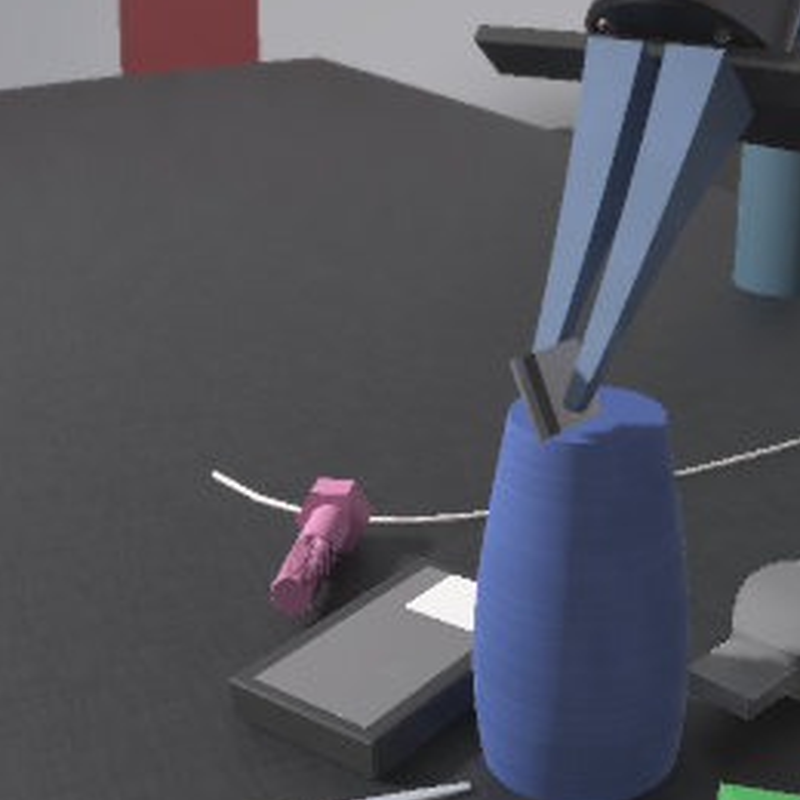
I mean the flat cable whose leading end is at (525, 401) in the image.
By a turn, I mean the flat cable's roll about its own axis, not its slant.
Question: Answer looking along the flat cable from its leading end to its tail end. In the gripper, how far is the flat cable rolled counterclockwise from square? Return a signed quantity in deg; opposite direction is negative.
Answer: 26.2
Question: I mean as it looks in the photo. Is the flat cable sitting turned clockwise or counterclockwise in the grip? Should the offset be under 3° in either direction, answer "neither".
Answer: Counterclockwise
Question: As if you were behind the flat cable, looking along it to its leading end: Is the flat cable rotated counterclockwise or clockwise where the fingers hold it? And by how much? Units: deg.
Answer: 26.2° clockwise
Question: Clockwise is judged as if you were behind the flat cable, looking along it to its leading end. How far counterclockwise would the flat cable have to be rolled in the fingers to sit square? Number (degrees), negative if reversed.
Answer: 26.2
